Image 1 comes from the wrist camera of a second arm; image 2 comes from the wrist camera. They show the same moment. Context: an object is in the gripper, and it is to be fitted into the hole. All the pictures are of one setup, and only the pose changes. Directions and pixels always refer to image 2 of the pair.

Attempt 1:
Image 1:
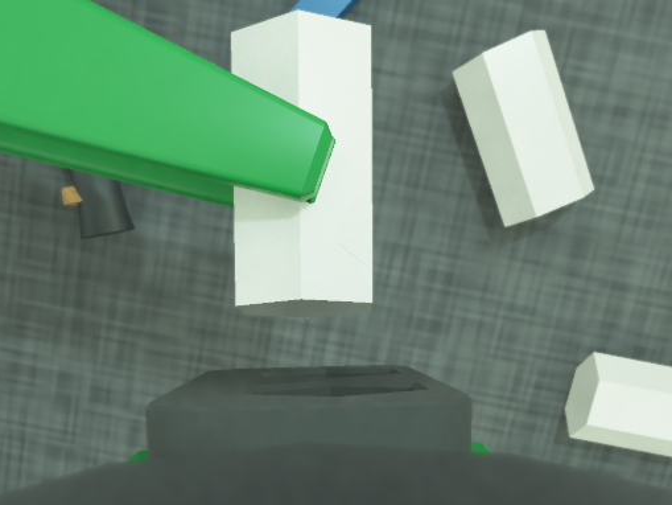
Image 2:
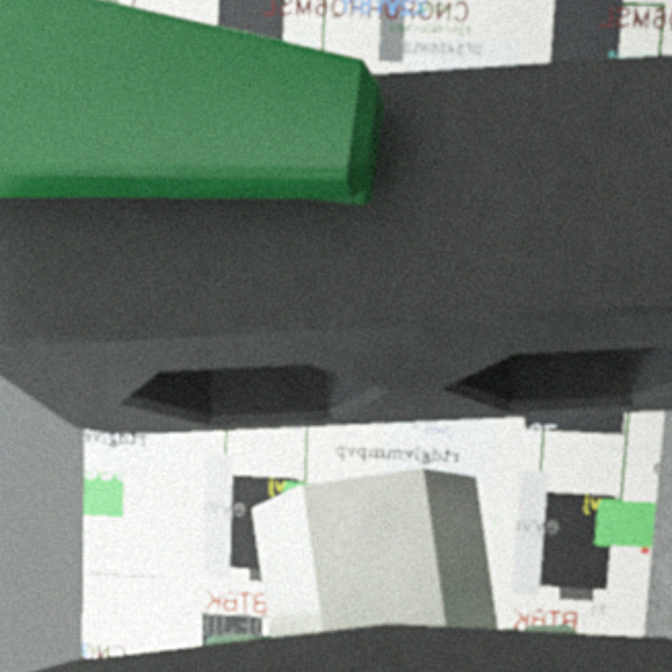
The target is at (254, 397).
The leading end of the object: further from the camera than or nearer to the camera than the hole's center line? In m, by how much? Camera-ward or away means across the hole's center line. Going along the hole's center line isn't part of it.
0.005 m nearer
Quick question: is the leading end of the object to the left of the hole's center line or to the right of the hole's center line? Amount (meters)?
0.012 m right
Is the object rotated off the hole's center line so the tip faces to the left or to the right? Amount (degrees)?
6° left
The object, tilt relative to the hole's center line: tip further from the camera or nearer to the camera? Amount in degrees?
0°

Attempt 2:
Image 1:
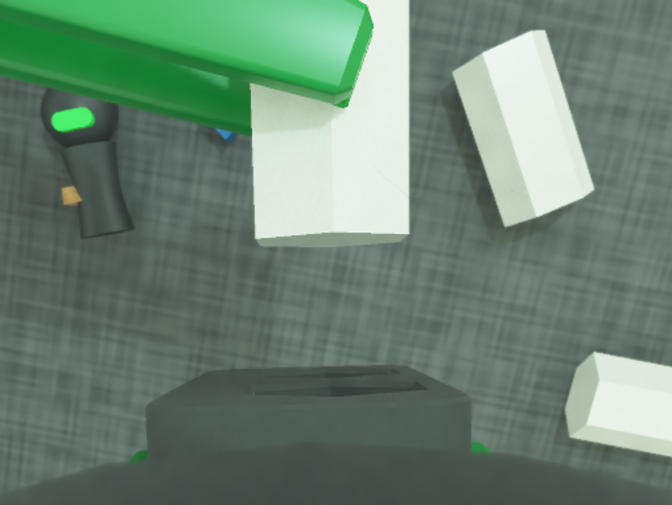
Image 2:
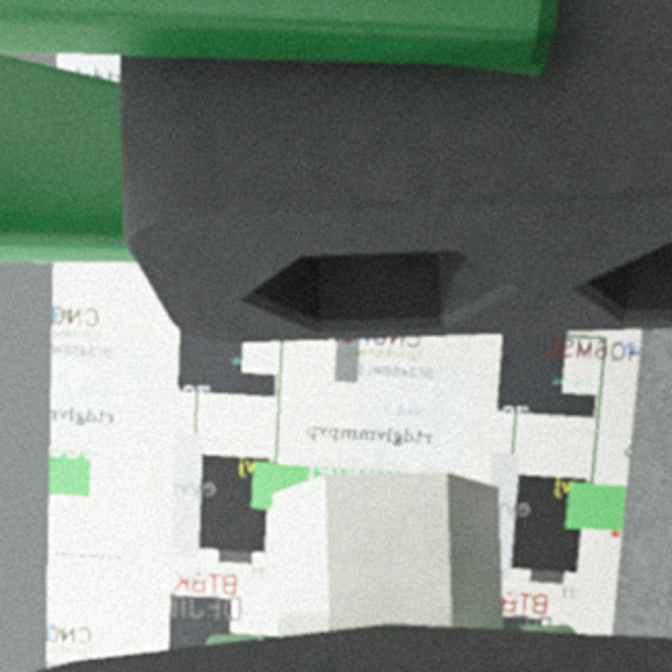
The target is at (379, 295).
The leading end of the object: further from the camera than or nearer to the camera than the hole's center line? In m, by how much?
0.000 m
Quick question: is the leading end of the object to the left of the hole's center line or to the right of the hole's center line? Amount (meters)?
0.000 m
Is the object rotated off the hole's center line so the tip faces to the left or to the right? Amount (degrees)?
0°
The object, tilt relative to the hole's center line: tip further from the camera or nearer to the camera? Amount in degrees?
0°

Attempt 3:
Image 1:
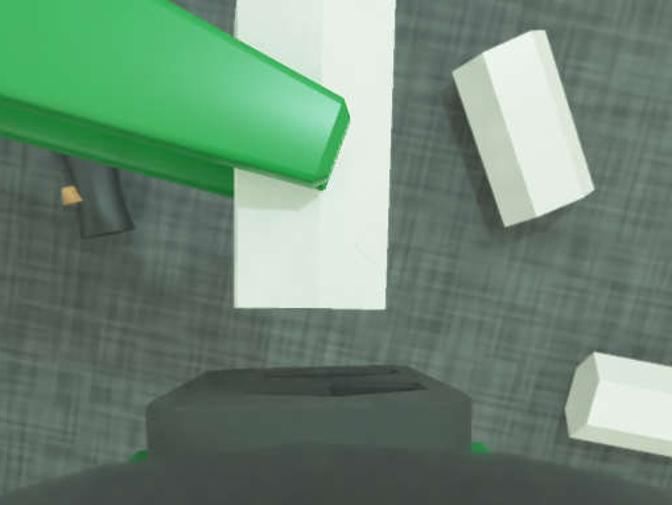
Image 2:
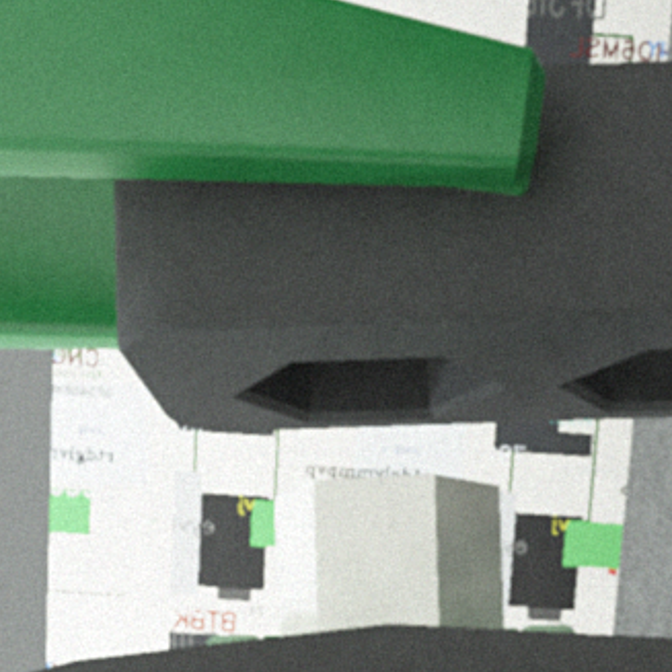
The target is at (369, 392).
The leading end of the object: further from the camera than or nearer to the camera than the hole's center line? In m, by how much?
0.004 m nearer
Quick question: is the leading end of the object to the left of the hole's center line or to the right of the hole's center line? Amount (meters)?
0.002 m right
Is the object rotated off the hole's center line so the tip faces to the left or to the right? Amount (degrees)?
0°
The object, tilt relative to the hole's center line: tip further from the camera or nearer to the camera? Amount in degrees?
2° nearer
